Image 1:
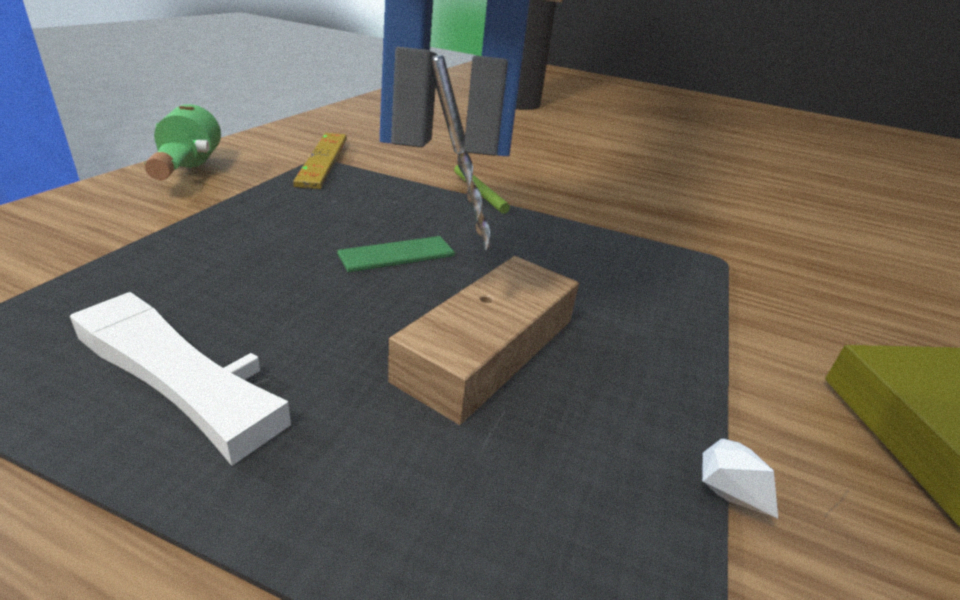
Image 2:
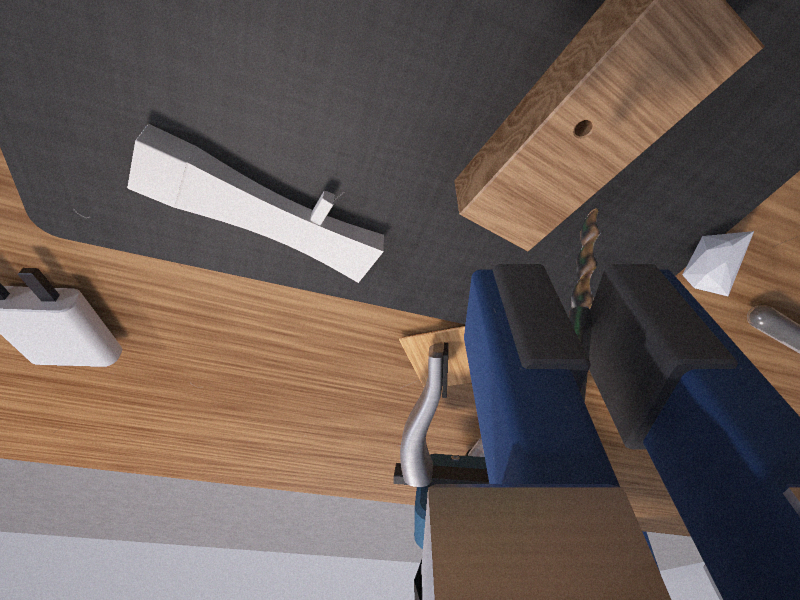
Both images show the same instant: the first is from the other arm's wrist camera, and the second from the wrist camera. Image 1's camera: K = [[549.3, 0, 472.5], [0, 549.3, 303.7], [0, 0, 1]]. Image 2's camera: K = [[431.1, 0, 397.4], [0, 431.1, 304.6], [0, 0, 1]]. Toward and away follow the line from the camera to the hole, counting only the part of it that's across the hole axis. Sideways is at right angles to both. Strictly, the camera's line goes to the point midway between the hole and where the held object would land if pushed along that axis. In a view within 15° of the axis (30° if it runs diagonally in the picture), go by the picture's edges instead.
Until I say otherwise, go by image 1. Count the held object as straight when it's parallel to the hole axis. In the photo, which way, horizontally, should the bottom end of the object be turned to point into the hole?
Left
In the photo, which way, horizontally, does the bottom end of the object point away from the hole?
Right
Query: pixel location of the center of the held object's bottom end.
(487, 246)
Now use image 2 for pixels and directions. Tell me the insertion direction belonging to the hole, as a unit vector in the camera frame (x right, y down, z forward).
[0.00, -0.76, 0.65]
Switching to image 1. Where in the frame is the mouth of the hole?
(486, 299)
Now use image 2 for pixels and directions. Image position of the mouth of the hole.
(583, 129)
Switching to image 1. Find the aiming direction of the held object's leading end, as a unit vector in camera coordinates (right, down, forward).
[0.25, 0.81, 0.53]
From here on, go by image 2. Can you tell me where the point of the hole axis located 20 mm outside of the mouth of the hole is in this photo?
(606, 168)
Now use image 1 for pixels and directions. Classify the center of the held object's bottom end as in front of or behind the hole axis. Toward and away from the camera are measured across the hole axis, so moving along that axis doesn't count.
In front
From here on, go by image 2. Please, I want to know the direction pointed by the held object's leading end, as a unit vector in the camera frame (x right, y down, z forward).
[0.34, -0.73, 0.60]
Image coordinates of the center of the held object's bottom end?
(592, 215)
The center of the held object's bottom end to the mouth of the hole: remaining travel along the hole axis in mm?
27.1 mm
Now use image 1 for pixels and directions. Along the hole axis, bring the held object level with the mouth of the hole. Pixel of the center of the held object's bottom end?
(479, 311)
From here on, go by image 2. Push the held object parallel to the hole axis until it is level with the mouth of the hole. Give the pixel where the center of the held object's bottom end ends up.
(565, 158)
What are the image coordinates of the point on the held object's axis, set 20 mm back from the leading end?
(586, 268)
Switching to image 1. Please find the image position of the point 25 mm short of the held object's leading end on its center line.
(468, 177)
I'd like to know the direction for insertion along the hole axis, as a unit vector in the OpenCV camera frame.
[-0.09, 0.83, 0.55]
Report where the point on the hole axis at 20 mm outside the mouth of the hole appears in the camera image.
(492, 252)
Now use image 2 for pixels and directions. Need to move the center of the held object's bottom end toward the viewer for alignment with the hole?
Yes
